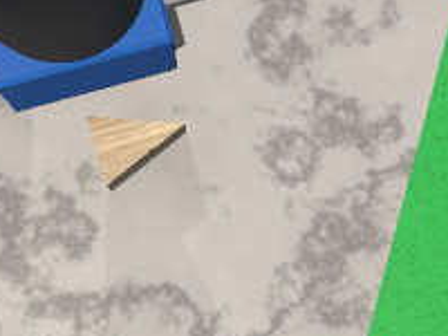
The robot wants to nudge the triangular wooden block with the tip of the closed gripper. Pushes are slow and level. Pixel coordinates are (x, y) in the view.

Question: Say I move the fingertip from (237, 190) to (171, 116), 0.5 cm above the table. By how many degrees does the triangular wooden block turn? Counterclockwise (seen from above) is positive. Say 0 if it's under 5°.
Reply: 42
